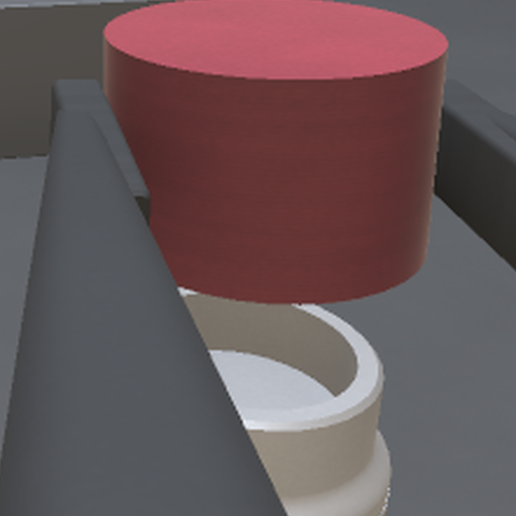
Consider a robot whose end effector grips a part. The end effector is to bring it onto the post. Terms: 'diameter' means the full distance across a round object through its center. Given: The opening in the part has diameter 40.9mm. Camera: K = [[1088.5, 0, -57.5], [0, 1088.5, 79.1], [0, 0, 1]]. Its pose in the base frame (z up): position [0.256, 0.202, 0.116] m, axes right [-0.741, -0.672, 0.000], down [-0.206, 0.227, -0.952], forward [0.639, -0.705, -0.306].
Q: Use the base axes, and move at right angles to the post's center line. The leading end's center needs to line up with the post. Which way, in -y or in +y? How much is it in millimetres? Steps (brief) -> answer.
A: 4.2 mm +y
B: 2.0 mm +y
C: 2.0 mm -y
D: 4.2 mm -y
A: Move right ≈ -0.6 mm, along [-0.91, -0.42, 0.00]
Move away from the camera ≈ 4.9 mm, along [0.42, -0.91, 0.00]
y: -0.6 × -0.42 + 4.9 × -0.91 = -4.2 mm
Answer: D
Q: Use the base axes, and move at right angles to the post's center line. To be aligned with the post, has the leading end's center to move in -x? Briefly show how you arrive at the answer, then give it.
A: Move right ≈ -0.6 mm, along [-0.91, -0.42, 0.00]
Move away from the camera ≈ 4.9 mm, along [0.42, -0.91, 0.00]
x: -0.6 × -0.91 + 4.9 × 0.42 = 2.6 mm
Answer: no
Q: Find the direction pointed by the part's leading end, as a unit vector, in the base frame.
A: [-0.04, -0.01, -1.00]
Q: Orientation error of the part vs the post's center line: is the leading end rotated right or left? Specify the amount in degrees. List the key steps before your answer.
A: Leading end at (258, 231)
20 mm back along its center line: (265, 96)
If it were straight, that would be at (271, 97)
The difference has a component of 6.1 px left
At about 7.66 px/mm, that's 6.1 / 7.66 = 0.8 mm
Its tail end leans asin(0.8 / 20) = 2° that way, so its leading end points right
Answer: right, 2 degrees
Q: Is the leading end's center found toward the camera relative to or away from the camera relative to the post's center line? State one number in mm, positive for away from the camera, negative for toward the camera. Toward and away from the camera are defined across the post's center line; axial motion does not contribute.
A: -4.9
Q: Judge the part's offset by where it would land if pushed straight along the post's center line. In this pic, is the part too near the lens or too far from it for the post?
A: Too near
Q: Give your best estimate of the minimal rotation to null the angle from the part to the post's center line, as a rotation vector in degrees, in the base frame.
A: [1, -2, 0]
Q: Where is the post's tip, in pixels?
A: (242, 345)
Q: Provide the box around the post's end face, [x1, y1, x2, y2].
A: [115, 284, 378, 421]
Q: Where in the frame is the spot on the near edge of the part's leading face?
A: (251, 303)
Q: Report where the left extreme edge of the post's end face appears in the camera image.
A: (116, 325)
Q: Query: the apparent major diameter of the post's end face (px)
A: 265 px
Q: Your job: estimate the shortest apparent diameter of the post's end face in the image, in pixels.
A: 132 px
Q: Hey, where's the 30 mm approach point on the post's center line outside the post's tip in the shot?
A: (260, 162)
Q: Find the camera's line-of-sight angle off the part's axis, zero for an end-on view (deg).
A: 66 degrees
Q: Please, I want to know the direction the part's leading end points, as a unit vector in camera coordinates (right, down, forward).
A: [0.04, 0.96, 0.29]
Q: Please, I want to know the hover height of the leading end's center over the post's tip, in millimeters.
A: 21.5 mm
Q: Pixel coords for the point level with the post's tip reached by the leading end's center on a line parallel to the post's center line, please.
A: (245, 363)
